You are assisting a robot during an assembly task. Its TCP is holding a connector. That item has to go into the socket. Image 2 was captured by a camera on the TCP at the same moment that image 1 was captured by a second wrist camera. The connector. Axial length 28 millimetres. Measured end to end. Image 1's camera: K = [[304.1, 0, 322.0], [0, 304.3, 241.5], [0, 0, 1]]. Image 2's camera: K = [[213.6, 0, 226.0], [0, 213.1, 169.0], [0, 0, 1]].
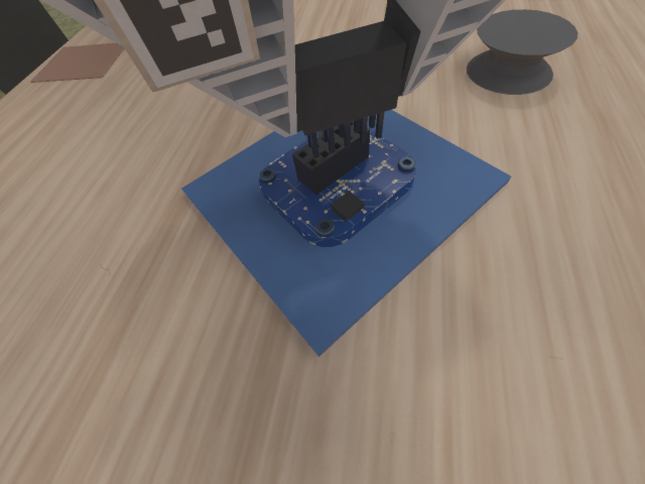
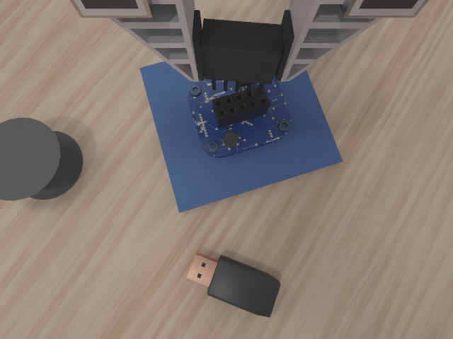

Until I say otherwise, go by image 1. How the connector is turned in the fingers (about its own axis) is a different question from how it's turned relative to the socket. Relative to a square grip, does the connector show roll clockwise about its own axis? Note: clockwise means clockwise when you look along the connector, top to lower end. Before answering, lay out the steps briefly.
Across its lower end, its midline runs from (311, 151) to (377, 130)
Square in the fingers, that would run from (312, 153) to (376, 129)
So it's rolled about 5° clockwise
Answer: Yes
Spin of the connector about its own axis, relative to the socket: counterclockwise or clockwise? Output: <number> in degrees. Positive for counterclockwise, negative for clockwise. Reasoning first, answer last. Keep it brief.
Across its lower end, its midline runs from (311, 151) to (377, 130)
Matched to the socket, that would run from (317, 159) to (369, 123)
So it's rolled about 22° clockwise
Answer: -22
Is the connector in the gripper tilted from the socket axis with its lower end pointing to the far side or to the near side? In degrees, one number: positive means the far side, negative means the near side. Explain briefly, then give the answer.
Lower end at (344, 140)
20 mm back along its center line: (343, 79)
If it were straight, that would be at (341, 77)
The difference has a component of 1.5 px to the near side
At about 2.26 px/mm, that's 1.5 / 2.26 = 0.7 mm
Its top leans asin(0.7 / 20) = 2° that way, so its lower end points to the far side
Answer: 2
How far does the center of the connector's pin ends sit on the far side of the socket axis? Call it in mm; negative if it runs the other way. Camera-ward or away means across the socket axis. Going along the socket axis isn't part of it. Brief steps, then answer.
Image 1: lower end at (344, 140), socket at (331, 142)
Image 2: lower end at (237, 85), socket at (241, 101)
Let g be the gap along the axis, d the offset away from image 1's camera, and s the offset to the right in image 1
s ≈ 4.2 mm
In image 1 it looks -0.1 mm out along the axis: 0.76 g + 0.65 d - 0.02 s = -0.1
In image 2 it looks 6.7 mm out along the axis: 0.45 g - 0.87 d + 0.19 s = 6.7
Solving: g = 4.0 mm, d = -4.7 mm
Answer: -4.7
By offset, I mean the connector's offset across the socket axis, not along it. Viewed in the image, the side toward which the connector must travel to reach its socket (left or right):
Left
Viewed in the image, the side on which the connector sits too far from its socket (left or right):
Right
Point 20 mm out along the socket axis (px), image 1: (326, 83)
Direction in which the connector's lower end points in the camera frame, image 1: [0.08, 0.49, 0.87]
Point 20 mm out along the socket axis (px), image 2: (245, 77)
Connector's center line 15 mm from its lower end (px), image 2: (239, 62)
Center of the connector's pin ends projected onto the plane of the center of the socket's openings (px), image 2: (236, 89)
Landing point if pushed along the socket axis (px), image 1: (345, 150)
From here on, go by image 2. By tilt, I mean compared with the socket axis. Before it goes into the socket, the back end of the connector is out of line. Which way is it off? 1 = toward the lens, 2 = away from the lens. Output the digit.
2
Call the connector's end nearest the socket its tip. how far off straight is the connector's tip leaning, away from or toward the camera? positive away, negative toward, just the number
-2°
